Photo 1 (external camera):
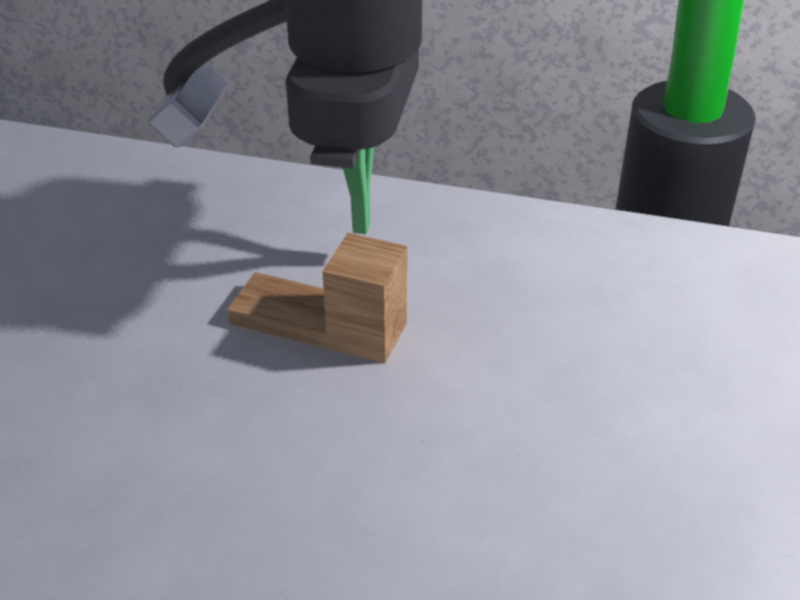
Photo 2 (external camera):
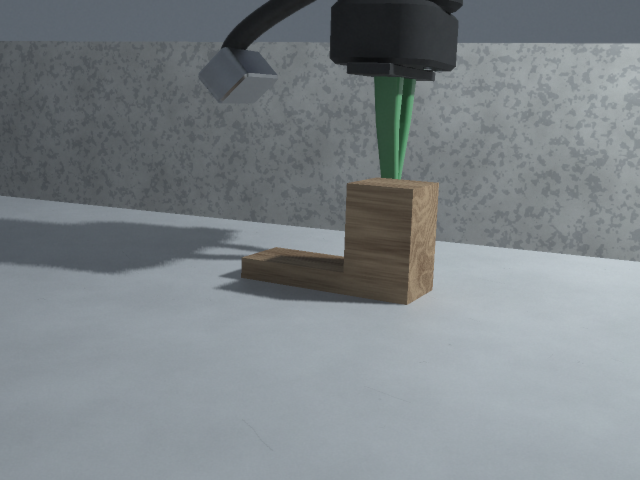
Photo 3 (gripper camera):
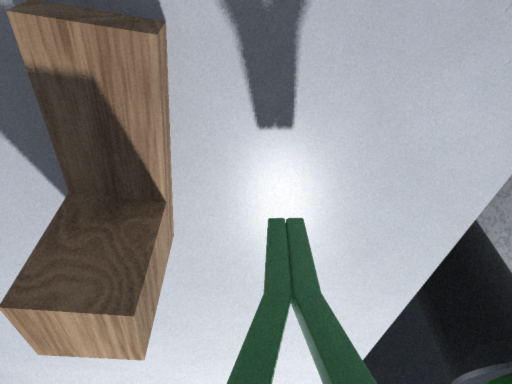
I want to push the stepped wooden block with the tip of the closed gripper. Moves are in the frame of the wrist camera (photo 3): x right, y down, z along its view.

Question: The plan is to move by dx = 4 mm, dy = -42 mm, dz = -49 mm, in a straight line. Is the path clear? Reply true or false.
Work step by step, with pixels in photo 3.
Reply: Path of the gripper's tip: [285, 226] to [327, 47]
Height above the table: 27 mm to 34 mm
Nothing is in the way.
Answer: true

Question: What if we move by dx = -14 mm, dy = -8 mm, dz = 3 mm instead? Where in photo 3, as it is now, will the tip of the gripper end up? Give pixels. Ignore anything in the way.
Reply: [246, 203]

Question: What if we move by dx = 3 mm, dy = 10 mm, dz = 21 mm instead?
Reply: [287, 244]
